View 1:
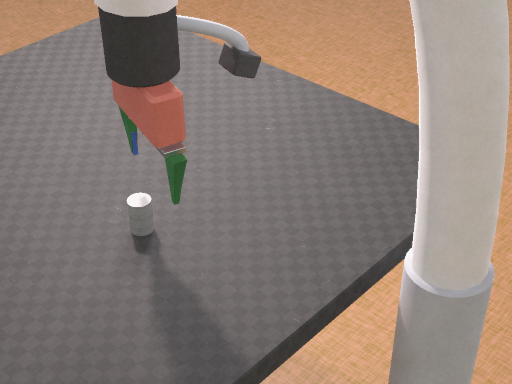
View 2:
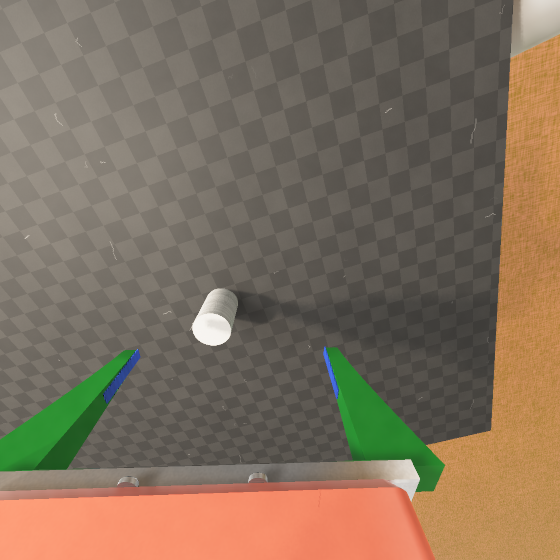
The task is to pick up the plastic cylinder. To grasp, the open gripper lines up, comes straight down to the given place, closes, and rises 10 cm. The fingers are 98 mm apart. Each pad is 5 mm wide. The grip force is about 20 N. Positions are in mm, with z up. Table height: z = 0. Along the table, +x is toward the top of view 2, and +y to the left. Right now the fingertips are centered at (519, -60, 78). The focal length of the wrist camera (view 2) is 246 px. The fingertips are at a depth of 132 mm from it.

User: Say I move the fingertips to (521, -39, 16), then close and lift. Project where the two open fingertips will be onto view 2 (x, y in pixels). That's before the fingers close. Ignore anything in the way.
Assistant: (151, 296) and (280, 296)

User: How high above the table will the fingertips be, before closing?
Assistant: 16 mm

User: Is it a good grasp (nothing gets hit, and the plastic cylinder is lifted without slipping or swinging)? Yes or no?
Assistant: No

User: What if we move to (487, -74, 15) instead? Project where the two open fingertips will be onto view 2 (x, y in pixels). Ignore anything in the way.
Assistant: (204, 332) and (323, 331)

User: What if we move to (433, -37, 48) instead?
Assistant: (154, 416) and (280, 413)

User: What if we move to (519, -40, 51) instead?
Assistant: (128, 325) and (284, 323)

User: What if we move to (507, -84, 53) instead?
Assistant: (201, 341) and (352, 339)
